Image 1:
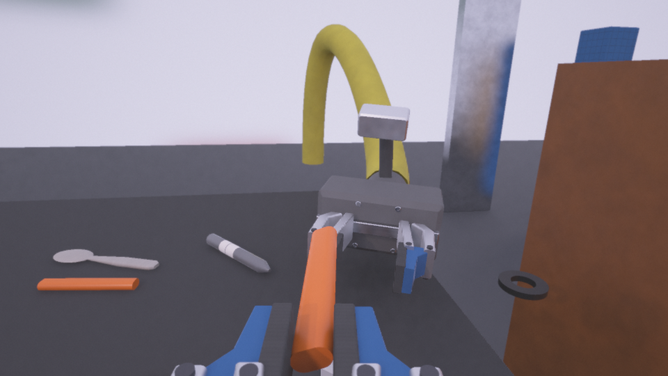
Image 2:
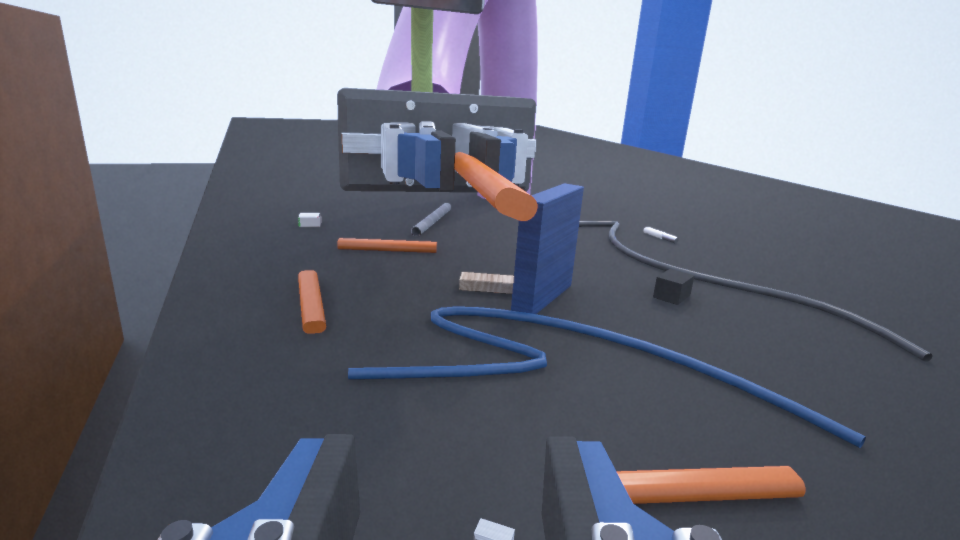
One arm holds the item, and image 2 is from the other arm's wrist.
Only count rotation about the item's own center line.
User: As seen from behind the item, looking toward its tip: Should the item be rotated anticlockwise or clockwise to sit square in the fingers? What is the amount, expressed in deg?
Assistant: Clockwise, 20°
